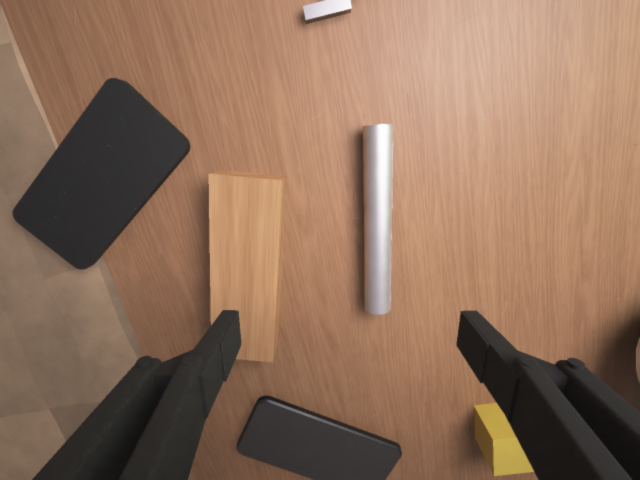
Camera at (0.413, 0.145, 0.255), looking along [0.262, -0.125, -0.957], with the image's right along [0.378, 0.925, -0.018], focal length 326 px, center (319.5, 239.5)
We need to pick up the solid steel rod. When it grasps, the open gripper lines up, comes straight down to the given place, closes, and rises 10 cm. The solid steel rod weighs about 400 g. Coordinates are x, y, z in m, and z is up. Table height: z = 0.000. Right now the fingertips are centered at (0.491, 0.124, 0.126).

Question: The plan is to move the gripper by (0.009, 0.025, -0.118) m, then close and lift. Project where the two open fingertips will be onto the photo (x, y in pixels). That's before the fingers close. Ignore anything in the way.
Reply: (310, 245) and (434, 245)

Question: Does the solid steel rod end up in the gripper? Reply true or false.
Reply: true

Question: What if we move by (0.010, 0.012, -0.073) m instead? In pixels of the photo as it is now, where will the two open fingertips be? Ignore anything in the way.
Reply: (289, 273) and (436, 273)

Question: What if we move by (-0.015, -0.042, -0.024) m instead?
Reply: (168, 305) and (354, 305)

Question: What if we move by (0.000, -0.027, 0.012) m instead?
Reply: (175, 363) and (406, 365)

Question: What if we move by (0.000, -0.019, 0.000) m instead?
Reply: (203, 341) and (416, 341)
